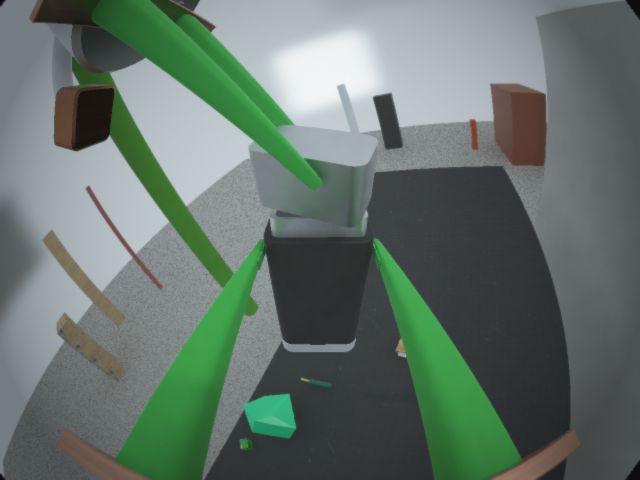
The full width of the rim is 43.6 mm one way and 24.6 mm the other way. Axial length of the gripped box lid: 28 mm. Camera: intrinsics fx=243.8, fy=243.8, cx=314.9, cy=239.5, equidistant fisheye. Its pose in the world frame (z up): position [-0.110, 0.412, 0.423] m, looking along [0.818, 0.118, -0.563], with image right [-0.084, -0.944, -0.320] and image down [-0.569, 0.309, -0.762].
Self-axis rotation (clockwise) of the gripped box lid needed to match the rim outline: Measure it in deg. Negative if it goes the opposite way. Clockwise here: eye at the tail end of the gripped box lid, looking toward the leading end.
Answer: -22.0
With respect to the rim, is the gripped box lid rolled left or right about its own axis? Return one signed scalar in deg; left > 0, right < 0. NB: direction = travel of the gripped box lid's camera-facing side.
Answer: +22.0
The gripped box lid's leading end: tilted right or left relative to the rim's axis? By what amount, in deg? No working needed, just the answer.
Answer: Right, 1.1°
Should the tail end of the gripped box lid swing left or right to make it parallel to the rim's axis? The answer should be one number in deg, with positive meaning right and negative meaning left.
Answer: +1.1
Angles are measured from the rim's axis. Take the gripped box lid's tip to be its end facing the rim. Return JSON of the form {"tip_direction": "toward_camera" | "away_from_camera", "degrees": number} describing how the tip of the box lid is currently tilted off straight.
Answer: {"tip_direction": "away_from_camera", "degrees": 12.4}
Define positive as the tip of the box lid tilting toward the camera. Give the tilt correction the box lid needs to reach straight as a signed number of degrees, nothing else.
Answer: 12.4
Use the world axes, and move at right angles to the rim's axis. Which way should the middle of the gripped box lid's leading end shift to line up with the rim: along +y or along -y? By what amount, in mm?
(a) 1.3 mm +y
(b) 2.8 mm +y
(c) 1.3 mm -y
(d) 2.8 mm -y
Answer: c
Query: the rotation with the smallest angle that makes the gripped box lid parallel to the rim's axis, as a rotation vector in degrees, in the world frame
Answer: [2, 12, 4]
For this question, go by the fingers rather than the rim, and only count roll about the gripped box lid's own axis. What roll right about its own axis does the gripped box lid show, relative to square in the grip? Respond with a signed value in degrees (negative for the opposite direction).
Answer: -22.2
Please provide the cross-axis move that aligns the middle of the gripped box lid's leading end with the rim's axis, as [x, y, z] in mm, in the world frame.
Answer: [0.6, -1.3, -0.4]
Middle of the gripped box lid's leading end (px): (315, 197)
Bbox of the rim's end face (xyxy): [268, 195, 369, 219]
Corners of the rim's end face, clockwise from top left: (276, 195), (360, 195), (369, 218), (268, 219)
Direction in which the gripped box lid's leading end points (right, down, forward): [0.03, 0.68, 0.73]
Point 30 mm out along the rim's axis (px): (318, 142)
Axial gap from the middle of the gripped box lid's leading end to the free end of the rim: 4.6 mm
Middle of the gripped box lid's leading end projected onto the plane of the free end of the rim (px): (315, 206)
